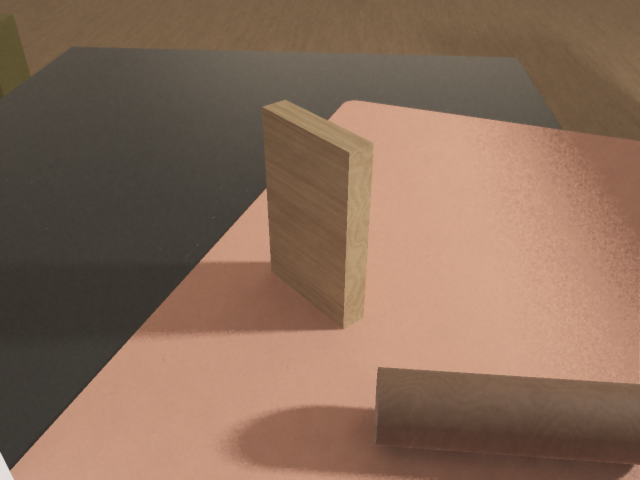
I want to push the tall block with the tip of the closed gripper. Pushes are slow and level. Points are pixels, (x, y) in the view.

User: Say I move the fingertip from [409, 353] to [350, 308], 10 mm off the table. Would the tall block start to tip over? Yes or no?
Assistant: No
